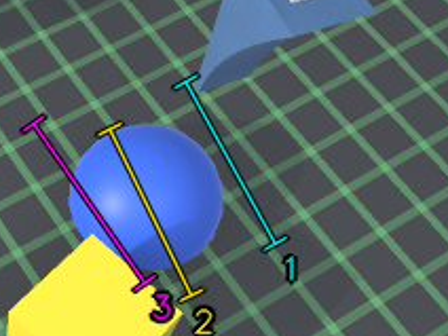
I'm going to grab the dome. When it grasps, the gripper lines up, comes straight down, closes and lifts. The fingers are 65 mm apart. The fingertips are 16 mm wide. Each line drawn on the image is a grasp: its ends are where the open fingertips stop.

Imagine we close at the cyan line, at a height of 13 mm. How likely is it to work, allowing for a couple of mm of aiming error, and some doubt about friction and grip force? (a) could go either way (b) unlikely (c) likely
b
